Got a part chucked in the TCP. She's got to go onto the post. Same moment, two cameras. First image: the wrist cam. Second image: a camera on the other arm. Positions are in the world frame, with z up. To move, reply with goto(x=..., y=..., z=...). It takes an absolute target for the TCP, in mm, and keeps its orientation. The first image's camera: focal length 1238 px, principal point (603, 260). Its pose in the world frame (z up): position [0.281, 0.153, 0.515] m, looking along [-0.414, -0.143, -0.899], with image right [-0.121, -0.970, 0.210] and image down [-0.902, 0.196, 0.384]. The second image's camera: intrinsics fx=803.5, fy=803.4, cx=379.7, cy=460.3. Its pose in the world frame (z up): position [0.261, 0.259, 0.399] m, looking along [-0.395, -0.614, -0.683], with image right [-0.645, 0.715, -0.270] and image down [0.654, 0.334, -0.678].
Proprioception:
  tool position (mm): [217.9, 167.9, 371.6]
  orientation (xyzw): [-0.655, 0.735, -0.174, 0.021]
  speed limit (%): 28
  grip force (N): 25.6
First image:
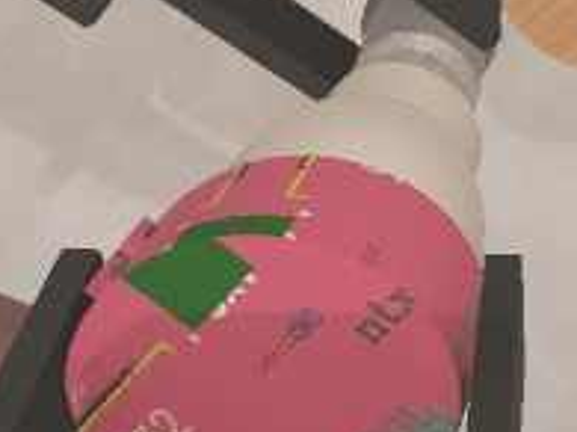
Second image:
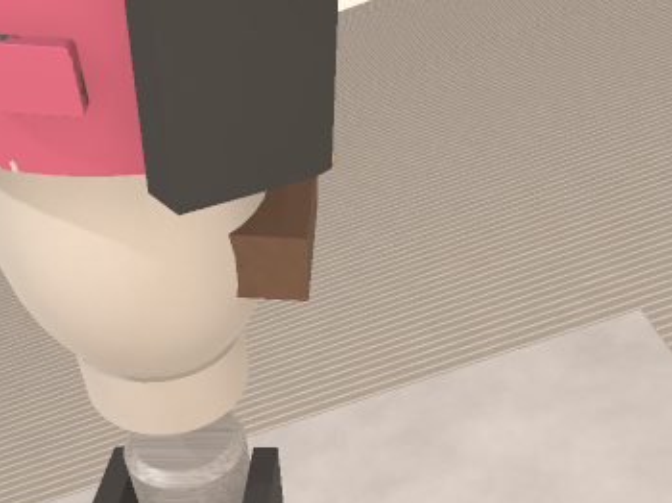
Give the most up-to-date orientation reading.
[-0.655, 0.735, -0.174, 0.021]
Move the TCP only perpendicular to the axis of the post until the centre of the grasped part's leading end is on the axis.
goto(x=218.0, y=167.9, z=371.6)
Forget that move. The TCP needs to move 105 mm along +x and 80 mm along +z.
goto(x=322.9, y=167.9, z=451.6)
